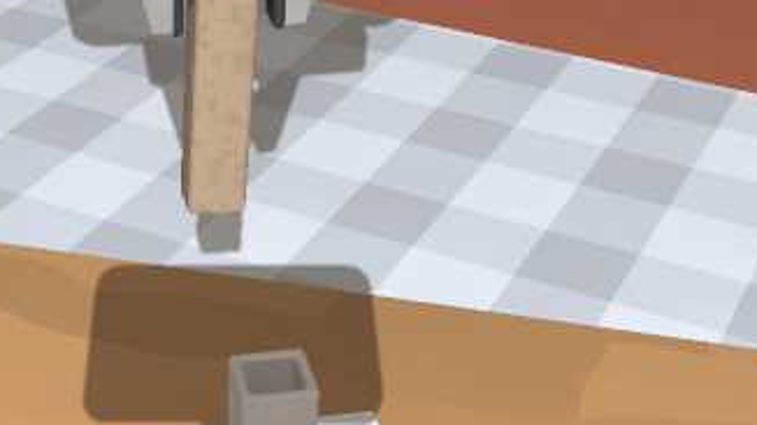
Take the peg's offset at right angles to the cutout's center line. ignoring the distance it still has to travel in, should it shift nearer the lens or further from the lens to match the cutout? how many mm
nearer the lens, 10 mm
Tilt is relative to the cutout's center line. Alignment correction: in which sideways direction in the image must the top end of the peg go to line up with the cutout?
Left
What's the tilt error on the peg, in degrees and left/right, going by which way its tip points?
3° left
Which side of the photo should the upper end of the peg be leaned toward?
The left.
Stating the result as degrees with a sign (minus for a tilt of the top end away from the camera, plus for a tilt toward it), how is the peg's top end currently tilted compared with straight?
-3°
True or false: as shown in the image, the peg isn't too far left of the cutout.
False
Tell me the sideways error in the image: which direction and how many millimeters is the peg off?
Left, 13 mm
